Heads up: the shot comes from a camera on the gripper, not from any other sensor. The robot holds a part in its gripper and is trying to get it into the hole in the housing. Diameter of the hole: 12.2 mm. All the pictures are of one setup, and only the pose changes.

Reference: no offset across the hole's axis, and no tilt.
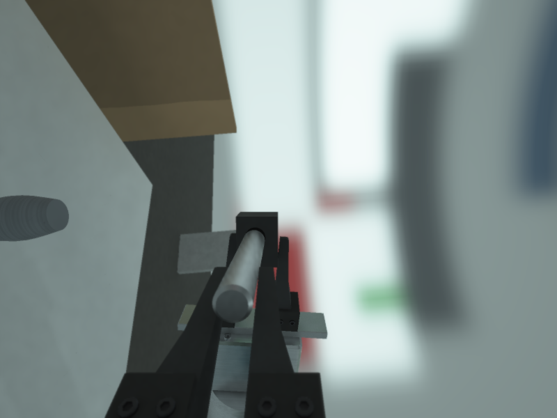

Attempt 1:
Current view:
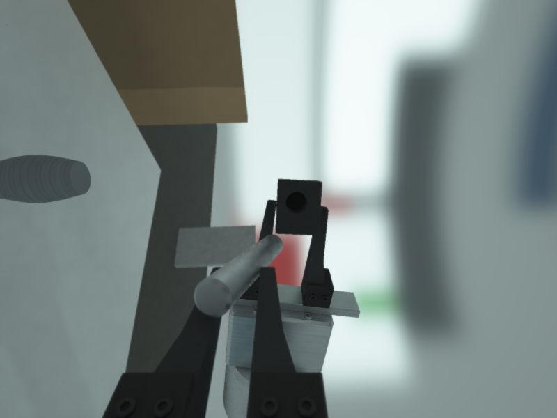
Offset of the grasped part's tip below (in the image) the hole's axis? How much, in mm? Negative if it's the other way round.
+23.5
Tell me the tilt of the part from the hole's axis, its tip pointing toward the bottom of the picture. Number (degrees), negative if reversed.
+3
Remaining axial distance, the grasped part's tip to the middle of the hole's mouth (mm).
Unclear from nearly end-on: roughly 0 to 8 mm. A side view would help.

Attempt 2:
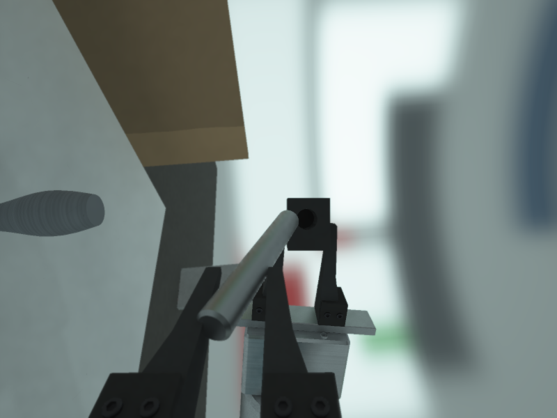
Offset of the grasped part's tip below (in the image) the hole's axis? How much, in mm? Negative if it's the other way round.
-0.3
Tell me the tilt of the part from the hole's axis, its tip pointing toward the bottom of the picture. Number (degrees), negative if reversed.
-21
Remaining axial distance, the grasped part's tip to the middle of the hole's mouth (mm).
Unclear from nearly end-on: roughly 0 to 17 mm. A side view would help.

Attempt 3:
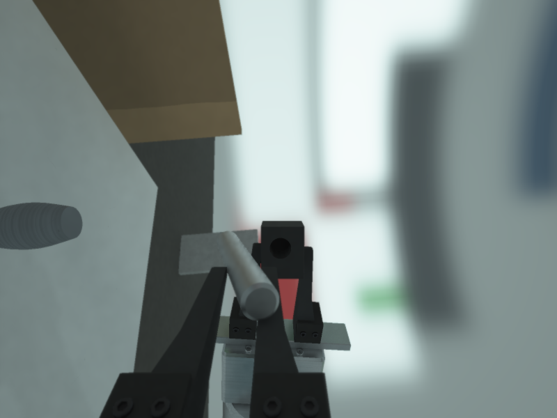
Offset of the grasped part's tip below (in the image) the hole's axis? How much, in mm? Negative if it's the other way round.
-4.7
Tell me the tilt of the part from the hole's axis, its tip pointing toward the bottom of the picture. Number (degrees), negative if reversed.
0
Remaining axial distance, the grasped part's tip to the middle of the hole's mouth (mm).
Unclear from nearly end-on: roughly 0 to 9 mm. A side view would help.

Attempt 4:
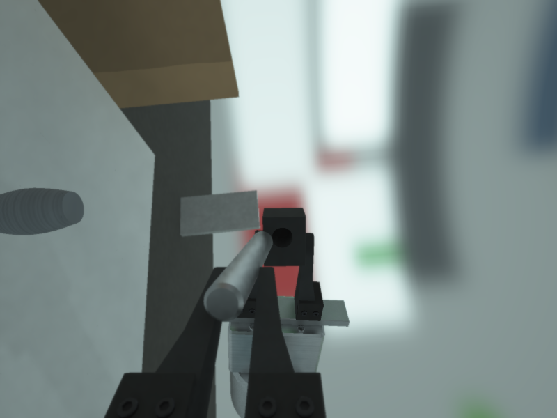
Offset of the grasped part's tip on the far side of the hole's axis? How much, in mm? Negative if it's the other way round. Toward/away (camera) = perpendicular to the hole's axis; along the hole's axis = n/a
+1.1
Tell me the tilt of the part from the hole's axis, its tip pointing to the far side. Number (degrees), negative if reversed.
+8
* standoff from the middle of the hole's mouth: 3.8 mm

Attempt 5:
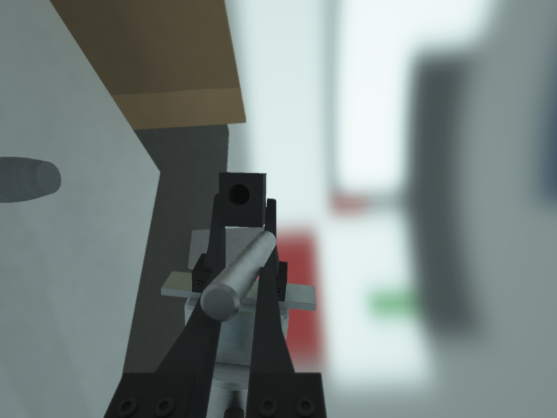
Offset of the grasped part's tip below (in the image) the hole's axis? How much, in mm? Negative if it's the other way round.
+25.8
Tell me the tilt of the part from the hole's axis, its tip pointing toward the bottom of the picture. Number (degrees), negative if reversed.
0
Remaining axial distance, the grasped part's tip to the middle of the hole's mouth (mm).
Unclear from nearly end-on: roughly 0 to 8 mm. A side view would help.

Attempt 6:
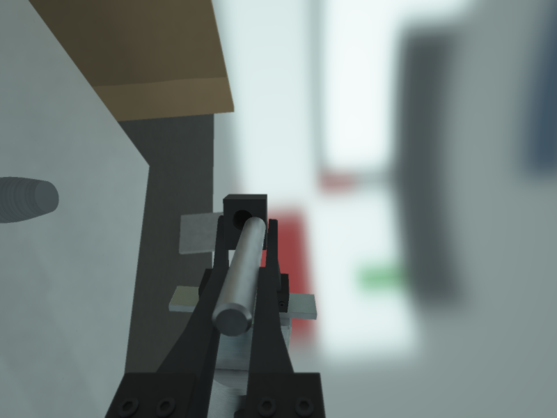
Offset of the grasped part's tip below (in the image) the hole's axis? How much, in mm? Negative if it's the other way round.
+1.9
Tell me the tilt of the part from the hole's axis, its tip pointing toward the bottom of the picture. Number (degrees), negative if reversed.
-6
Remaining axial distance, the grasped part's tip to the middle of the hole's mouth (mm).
Unclear from nearly end-on: roughly 0 to 14 mm. A side view would help.
